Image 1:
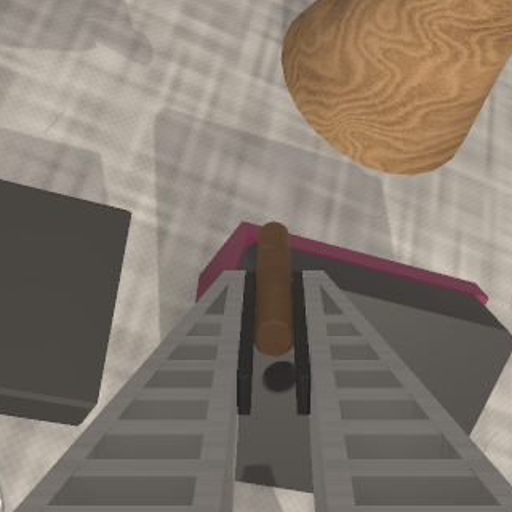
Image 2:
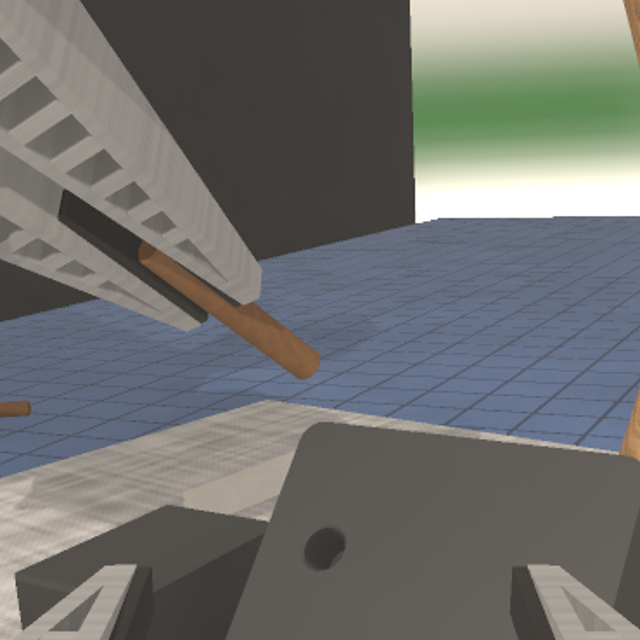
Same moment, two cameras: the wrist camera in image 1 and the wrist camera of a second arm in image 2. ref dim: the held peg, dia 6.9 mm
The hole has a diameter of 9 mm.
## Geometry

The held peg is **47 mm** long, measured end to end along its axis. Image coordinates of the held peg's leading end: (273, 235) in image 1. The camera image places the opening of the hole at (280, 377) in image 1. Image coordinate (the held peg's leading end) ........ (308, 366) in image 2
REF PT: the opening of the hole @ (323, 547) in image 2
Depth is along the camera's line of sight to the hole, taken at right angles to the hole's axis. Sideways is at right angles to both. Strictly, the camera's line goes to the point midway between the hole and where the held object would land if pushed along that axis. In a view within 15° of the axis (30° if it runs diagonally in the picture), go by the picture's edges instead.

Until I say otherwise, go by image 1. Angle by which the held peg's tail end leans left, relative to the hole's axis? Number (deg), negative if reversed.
10
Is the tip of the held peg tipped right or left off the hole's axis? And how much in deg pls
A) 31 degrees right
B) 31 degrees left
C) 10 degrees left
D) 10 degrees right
D
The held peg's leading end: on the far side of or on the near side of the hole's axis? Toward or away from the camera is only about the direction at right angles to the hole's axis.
Near side
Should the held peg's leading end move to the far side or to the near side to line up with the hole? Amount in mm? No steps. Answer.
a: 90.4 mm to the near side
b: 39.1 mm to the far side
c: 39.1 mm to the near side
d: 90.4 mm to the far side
b
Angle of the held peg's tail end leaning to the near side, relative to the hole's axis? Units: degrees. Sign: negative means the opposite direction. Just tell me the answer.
5
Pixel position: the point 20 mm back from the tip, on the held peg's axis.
(273, 272)
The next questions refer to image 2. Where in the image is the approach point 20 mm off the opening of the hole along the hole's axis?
(273, 506)
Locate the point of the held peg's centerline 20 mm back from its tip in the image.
(246, 319)
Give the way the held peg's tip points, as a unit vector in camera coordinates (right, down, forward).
[0.60, 0.40, 0.69]
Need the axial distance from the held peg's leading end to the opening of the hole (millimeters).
3.8
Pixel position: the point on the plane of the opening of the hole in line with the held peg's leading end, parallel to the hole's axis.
(317, 375)
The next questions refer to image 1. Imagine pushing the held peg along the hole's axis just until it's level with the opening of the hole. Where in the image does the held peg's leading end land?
(270, 228)
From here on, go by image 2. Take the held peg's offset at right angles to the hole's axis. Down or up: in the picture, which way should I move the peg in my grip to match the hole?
down
